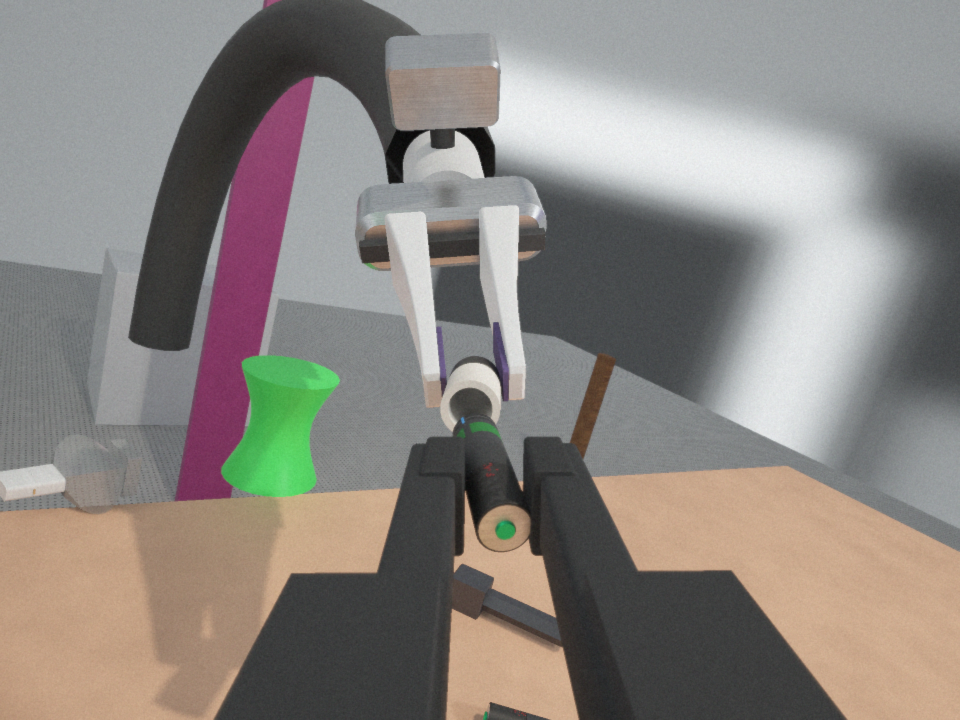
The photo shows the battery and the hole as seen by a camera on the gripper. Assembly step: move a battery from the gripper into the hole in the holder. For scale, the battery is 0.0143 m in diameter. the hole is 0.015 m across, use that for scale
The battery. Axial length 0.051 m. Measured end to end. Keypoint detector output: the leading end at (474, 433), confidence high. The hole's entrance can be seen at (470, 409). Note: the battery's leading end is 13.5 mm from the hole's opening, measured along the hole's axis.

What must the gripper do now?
Swing the battery's tail end 11.9 deg left and 6.4 deg towards the camera, pivoting on its leading end. Shift the battery 2.6 mm left and 3.3 mm towards the camera. Then slide it straight in.
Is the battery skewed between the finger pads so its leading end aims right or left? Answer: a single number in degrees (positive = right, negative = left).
-8.0
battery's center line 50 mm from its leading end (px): (505, 528)
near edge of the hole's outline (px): (473, 387)
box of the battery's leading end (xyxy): [452, 412, 496, 453]
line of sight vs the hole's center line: 17.4 deg
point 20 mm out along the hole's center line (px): (466, 428)
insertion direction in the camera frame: [0.03, -0.21, 0.98]
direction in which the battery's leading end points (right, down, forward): [-0.16, -0.34, 0.93]
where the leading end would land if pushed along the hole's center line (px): (476, 419)
